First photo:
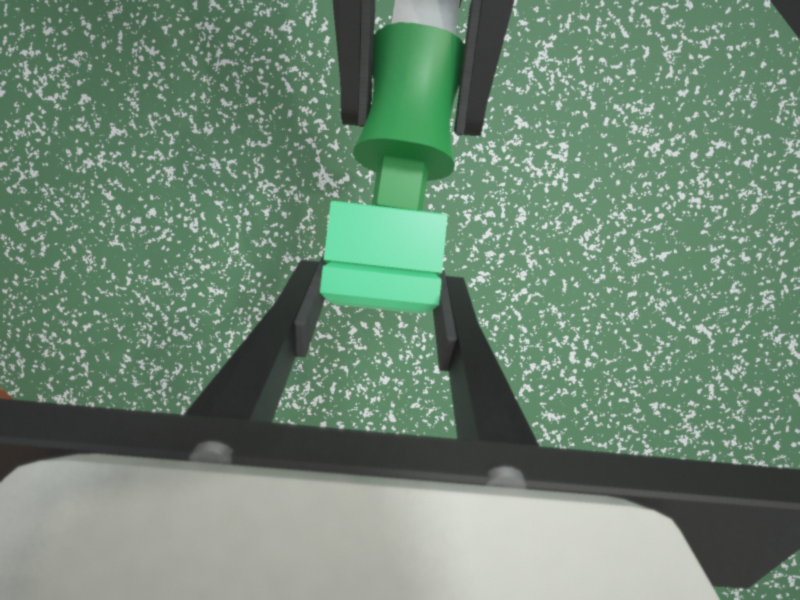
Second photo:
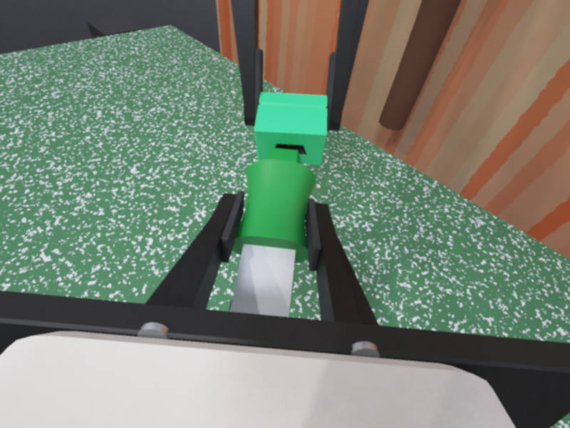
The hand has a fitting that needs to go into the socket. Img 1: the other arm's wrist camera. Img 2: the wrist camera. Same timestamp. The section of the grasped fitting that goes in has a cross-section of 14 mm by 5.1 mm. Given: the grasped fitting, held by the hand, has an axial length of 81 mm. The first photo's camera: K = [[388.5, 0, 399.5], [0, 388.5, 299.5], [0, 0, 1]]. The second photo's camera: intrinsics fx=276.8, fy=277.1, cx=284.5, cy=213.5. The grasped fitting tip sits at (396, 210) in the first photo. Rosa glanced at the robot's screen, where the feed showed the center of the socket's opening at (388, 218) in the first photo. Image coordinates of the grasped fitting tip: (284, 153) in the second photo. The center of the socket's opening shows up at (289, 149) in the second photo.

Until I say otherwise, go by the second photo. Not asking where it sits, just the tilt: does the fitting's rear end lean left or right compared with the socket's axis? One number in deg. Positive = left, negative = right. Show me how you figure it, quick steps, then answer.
Tip at (284, 153)
50 mm back along its center line: (267, 269)
If it were straight, that would be at (273, 270)
The difference has a component of 6.3 px left
At about 3.05 px/mm, that's 6.3 / 3.05 = 2.1 mm
Its rear end leans asin(2.1 / 50) = 2° that way, so its tip points right
Answer: +2

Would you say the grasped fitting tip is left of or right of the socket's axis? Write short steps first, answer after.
Tip at (284, 153), socket at (289, 149)
Gap along the axis ≈ 2.3 mm
Pushed straight in, it lands at (285, 148)
Its miss has a component of 4.7 px left
Scale that way ≈ 2.39 px/mm
Offset = 4.7 / 2.39 = 2.0 mm
Answer: left
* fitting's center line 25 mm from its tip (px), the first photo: (409, 121)
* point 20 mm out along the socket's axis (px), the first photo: (396, 146)
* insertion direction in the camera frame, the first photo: [-0.10, 0.99, -0.08]
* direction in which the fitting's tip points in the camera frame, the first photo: [-0.14, 0.99, -0.08]
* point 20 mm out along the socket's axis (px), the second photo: (286, 188)
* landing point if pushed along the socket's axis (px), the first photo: (395, 218)

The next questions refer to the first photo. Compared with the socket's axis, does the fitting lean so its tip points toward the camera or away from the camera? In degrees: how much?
0 deg
